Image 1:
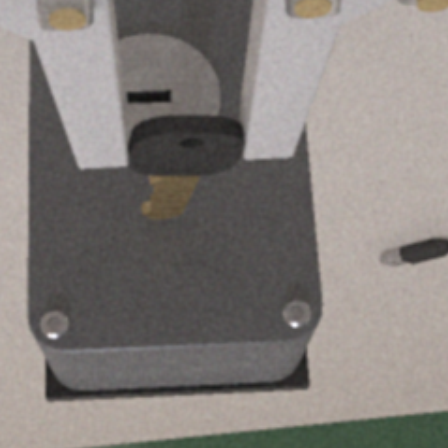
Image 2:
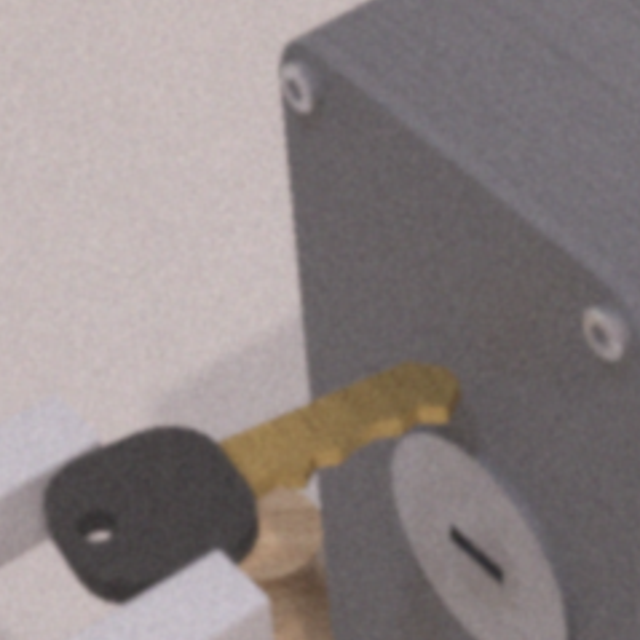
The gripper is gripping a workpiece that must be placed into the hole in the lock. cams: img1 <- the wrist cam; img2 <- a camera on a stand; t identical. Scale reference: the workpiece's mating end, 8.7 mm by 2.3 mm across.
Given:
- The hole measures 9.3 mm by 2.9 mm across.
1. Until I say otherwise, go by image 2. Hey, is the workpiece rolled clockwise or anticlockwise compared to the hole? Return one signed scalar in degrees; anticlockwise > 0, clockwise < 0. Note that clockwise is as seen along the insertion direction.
1
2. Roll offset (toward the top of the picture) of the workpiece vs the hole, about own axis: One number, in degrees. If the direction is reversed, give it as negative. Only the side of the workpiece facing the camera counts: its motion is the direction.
1
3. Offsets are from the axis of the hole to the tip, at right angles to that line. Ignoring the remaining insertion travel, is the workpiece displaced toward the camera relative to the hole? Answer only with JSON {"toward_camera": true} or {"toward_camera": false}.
{"toward_camera": true}
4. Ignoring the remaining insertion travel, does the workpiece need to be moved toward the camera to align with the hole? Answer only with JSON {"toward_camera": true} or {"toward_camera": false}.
{"toward_camera": false}
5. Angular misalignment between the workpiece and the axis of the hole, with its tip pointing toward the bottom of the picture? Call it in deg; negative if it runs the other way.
7
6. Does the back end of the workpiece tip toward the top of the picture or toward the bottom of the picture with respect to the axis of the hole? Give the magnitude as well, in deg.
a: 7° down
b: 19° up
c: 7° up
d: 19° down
c
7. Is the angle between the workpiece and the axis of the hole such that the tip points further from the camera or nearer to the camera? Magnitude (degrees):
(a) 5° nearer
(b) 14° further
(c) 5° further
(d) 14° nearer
a
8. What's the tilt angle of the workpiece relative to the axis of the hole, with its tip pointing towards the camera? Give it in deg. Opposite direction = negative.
5
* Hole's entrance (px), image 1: (149, 97)
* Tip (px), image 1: (158, 214)
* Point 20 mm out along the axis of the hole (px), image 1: (146, 51)
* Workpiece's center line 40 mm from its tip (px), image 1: (190, 134)
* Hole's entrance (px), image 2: (476, 554)
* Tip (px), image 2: (454, 383)
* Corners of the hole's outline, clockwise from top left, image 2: (449, 521), (503, 570), (504, 588), (450, 539)
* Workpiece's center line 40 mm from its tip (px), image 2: (100, 535)
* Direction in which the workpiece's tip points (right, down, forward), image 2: [0.87, -0.40, 0.29]
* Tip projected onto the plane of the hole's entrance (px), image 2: (465, 376)
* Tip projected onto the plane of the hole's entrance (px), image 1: (158, 216)
